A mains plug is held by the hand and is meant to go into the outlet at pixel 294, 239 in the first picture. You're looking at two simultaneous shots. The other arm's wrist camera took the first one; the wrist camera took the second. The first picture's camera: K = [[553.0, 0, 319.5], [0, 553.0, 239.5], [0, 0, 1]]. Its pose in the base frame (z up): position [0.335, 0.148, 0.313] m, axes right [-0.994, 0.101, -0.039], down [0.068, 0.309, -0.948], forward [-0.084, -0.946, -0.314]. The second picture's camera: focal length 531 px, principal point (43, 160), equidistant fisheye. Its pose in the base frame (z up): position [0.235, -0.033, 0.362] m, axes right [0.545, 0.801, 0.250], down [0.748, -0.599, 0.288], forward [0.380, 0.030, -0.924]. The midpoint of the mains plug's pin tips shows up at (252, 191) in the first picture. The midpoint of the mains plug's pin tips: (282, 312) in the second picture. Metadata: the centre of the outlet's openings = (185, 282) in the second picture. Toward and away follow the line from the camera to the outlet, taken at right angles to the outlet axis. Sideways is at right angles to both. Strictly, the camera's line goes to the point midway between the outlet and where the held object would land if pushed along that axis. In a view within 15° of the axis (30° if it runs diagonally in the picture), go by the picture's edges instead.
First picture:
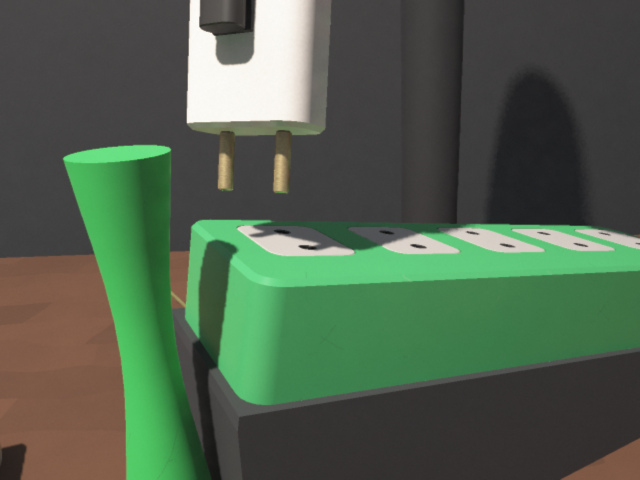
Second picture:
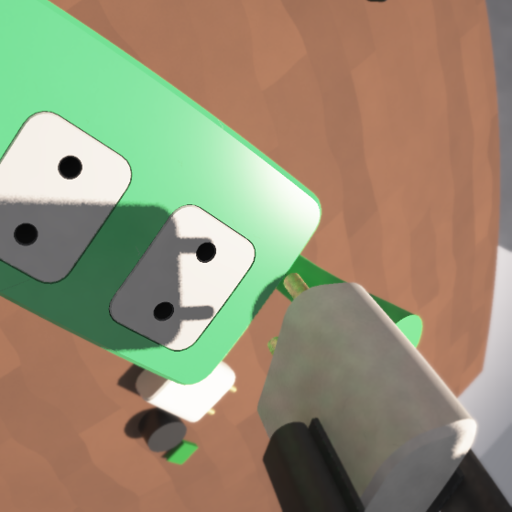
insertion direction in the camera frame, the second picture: [-0.10, -0.20, 0.98]
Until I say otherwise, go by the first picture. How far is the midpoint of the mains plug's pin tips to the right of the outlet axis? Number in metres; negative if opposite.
-0.0139
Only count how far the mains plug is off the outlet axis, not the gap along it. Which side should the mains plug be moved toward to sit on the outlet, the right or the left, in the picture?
right
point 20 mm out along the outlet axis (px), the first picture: (301, 176)
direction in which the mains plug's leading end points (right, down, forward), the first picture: [-0.05, 1.00, 0.08]
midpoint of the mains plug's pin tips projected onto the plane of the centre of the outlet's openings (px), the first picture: (247, 247)
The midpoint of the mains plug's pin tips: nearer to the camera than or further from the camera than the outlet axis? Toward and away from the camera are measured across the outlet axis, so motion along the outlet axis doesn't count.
nearer
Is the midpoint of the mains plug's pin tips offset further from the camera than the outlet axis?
no
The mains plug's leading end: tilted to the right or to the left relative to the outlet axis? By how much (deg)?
right, 3.8°
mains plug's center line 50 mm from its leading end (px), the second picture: (374, 463)
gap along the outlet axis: 0.0162 m
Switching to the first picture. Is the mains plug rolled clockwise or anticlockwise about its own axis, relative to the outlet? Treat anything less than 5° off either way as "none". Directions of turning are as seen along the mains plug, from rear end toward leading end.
anticlockwise
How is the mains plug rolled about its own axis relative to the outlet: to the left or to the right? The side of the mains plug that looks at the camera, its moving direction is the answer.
right
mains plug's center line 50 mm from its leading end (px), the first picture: (259, 8)
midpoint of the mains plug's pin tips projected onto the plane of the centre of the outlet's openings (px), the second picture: (254, 285)
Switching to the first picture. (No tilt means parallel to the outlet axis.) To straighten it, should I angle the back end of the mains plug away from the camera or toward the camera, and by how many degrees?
Toward the camera, 9.1 degrees
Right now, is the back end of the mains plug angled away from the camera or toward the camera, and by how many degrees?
Away from the camera, 9.1 degrees
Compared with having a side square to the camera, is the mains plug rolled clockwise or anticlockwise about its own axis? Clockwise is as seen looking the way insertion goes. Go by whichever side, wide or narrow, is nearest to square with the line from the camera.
clockwise
